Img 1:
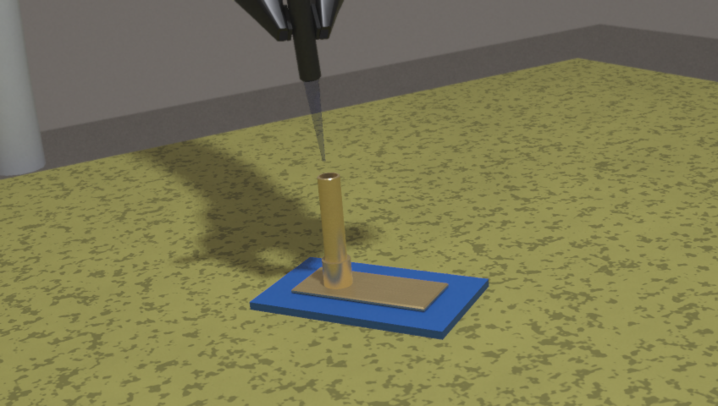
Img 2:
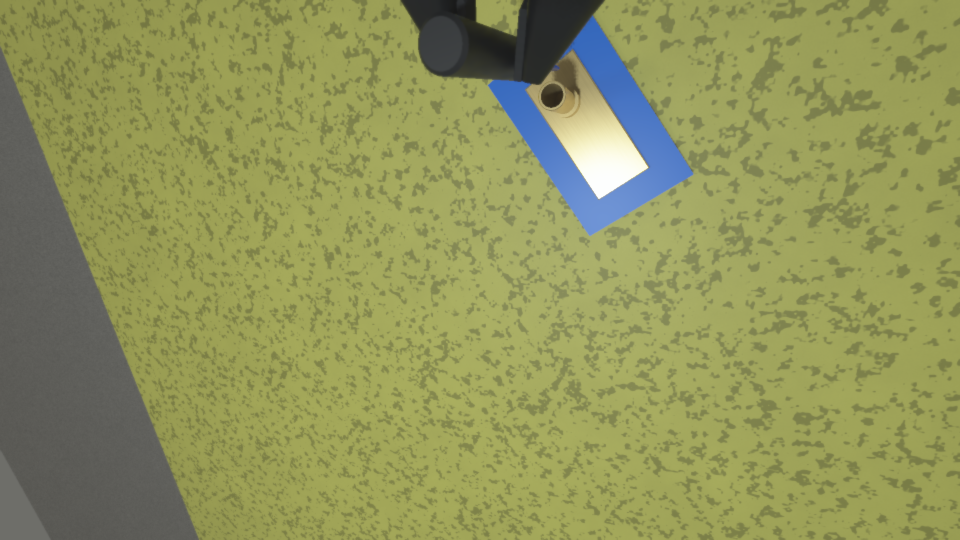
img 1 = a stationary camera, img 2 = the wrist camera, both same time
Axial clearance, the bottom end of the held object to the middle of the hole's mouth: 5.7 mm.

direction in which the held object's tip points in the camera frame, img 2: [0.40, -0.38, 0.84]
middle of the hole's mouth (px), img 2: x=551, y=95
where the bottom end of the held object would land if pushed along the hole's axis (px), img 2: x=558, y=70
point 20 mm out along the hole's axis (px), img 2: x=545, y=92
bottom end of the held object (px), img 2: x=557, y=68
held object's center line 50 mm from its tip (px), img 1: x=310, y=79

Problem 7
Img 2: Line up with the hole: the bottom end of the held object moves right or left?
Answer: left

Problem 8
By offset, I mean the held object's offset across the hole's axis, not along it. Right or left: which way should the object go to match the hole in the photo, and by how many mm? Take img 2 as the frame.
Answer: Left, 2.4 mm
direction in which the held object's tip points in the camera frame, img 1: [0.13, 0.90, 0.42]
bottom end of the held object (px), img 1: x=323, y=161
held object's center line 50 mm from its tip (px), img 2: x=524, y=61

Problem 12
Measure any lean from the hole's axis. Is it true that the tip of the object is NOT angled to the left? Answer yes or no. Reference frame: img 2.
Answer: yes

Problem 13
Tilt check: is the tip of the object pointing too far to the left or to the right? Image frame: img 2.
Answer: right

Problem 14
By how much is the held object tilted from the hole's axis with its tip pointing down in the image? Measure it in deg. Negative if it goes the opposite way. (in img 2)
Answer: -4

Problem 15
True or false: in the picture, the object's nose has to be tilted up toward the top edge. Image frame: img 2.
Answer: False
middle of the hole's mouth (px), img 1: x=328, y=175

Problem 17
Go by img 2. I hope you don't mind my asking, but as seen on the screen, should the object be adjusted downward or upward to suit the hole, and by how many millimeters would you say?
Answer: Downward, 10.8 mm

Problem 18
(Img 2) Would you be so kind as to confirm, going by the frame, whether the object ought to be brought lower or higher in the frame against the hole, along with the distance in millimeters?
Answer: Lower, 10.8 mm
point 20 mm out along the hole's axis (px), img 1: x=325, y=142
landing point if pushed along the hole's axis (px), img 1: x=324, y=170
